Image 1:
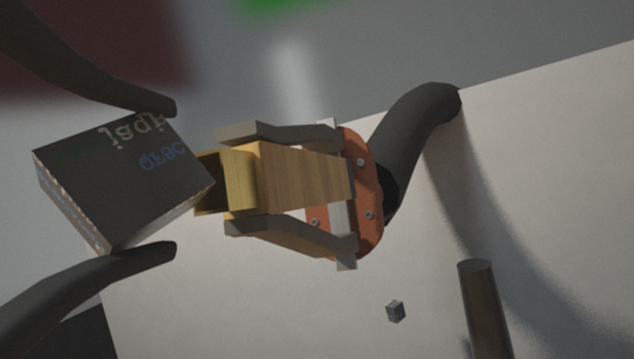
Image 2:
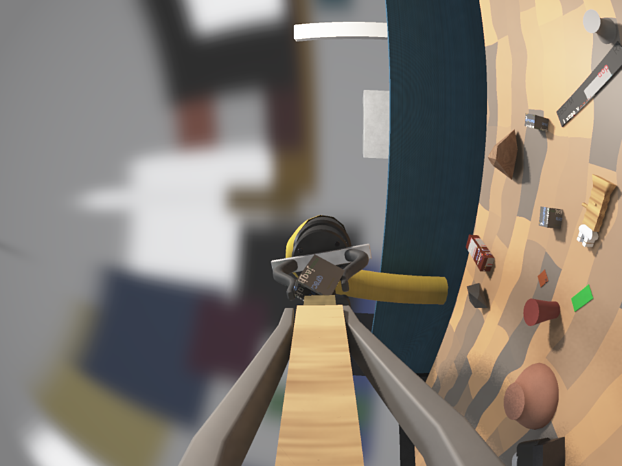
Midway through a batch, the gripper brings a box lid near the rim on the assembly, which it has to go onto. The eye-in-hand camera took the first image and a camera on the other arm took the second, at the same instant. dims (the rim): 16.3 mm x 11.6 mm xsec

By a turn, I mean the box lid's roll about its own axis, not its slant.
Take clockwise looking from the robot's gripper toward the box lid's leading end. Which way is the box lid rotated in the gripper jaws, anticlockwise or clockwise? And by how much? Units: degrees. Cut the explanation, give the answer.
anticlockwise, 26 degrees

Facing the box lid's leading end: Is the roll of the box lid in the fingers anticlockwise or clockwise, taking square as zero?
clockwise

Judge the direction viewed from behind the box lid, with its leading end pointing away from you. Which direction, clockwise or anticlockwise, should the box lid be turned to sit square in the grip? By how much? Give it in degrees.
clockwise, 26 degrees

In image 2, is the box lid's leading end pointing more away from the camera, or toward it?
toward
